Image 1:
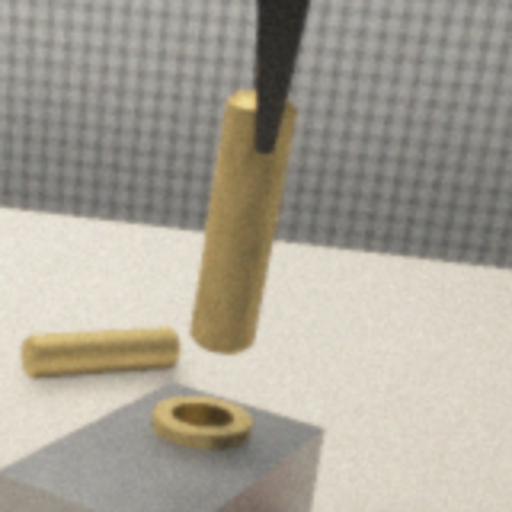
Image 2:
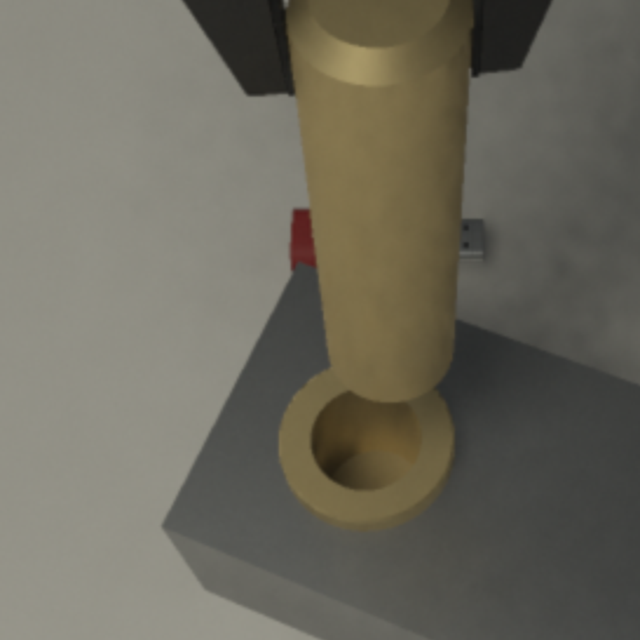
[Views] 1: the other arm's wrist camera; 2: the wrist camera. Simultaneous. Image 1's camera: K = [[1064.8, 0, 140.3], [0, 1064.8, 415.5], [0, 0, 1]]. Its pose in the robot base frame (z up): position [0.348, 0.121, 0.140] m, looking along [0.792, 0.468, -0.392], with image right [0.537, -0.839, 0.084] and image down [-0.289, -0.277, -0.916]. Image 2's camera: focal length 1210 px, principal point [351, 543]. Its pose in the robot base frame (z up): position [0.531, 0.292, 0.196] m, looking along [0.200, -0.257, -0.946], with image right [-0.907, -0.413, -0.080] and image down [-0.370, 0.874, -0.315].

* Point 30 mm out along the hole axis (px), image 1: [216, 300]
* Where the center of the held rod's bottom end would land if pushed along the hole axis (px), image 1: [211, 423]
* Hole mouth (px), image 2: [365, 438]
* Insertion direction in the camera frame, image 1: [-0.08, 0.92, 0.39]

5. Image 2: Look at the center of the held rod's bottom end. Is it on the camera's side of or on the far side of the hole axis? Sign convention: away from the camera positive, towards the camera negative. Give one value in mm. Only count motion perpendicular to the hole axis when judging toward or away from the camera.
+1.9
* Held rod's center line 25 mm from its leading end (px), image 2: [387, 236]
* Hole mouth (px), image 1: [202, 414]

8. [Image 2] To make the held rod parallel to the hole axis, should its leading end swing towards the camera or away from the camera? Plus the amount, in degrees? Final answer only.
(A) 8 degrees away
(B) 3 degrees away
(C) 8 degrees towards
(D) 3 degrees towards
B

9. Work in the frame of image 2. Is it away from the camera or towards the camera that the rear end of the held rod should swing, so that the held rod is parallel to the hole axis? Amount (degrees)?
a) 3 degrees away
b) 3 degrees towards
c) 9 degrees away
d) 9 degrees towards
b

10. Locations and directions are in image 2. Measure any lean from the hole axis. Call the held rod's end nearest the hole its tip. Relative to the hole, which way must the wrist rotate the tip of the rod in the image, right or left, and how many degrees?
Right, 2 degrees
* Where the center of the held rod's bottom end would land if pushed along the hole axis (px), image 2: [397, 421]
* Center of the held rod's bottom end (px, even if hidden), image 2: [390, 354]
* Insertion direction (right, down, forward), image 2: [0.08, 0.32, 0.95]
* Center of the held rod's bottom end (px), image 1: [220, 345]
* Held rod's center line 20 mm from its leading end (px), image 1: [234, 265]

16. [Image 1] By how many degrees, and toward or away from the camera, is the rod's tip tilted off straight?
2 degrees, away from the camera.

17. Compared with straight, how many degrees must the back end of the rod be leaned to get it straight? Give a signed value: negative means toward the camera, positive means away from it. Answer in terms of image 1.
+2°
